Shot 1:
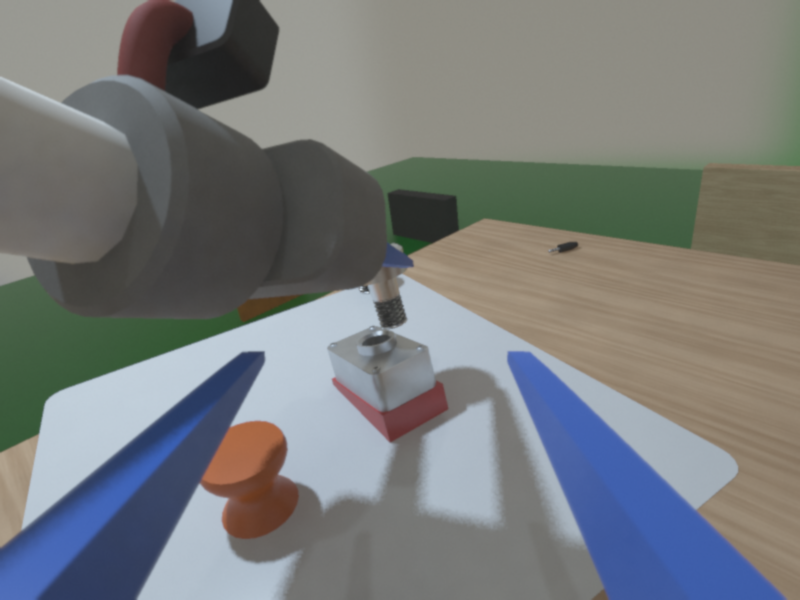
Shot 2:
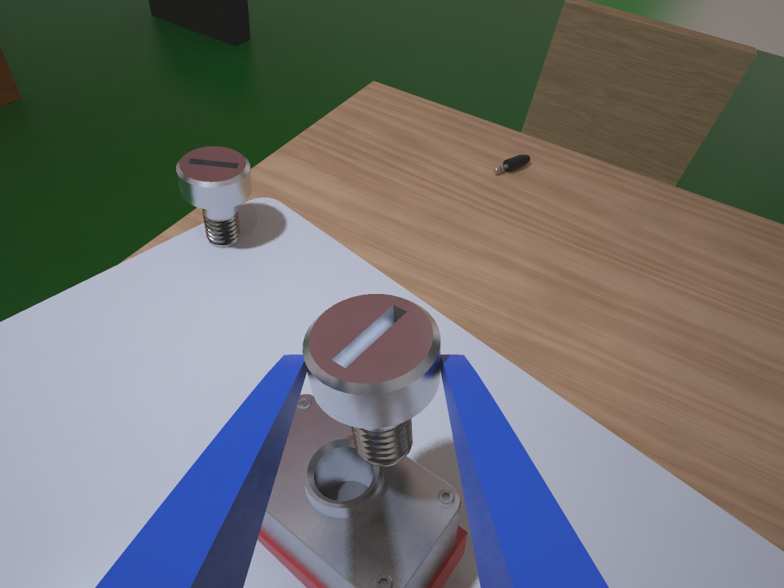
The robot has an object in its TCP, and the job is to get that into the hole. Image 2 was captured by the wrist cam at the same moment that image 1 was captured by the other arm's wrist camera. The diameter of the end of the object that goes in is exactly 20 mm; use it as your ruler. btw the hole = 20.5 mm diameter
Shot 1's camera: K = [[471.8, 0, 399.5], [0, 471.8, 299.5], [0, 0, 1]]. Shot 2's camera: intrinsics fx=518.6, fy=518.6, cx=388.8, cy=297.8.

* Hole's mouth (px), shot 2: [343, 469]
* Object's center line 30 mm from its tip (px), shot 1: [382, 282]
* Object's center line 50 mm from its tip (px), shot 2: [371, 338]
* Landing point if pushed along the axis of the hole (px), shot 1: [396, 333]
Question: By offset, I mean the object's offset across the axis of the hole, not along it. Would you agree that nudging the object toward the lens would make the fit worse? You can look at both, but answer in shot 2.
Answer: No
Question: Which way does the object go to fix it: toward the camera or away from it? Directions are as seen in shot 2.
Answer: Toward the camera, 4.0 mm.
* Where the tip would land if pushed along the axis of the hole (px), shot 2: [384, 454]
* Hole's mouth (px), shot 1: [375, 338]
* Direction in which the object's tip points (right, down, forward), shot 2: [0.06, 0.75, 0.66]
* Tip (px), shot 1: [394, 323]
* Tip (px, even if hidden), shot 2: [383, 441]
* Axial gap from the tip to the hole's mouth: 0.74 cm
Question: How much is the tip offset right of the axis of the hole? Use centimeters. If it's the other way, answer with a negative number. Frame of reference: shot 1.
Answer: 1.50
